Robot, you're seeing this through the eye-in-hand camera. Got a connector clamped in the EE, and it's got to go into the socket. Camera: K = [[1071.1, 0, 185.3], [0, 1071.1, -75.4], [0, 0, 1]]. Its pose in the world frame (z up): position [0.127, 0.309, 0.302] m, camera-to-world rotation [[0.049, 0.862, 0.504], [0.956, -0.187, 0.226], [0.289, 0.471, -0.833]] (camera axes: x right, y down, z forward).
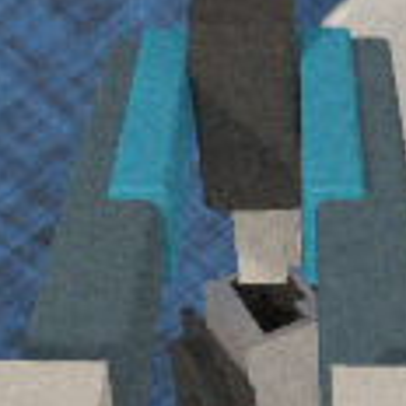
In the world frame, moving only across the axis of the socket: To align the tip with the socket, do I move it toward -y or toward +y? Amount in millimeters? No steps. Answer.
0.9 mm -y

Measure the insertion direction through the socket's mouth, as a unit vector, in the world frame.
[1.00, 0.00, 0.08]

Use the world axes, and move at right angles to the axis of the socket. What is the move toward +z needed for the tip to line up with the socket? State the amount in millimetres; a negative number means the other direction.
2.4

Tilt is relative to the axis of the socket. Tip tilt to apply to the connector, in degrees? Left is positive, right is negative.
+1.8°

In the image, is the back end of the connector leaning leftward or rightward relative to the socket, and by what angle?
Leftward, 1.8°

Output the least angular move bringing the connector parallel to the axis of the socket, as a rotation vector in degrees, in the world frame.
[0, 0, -2]

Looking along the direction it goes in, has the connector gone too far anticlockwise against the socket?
No

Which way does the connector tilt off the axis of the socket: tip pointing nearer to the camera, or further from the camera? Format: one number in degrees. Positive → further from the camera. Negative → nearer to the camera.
0.9

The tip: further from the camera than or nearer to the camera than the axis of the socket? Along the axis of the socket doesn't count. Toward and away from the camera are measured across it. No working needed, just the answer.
Further

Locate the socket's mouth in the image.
(266, 299)

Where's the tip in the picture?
(264, 255)

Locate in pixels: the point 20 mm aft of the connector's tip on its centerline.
(253, 149)

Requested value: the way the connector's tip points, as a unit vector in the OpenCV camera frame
[0.11, 0.89, 0.45]

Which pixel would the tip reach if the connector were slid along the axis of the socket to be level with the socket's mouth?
(265, 286)

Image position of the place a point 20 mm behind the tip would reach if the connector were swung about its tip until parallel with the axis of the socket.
(258, 147)
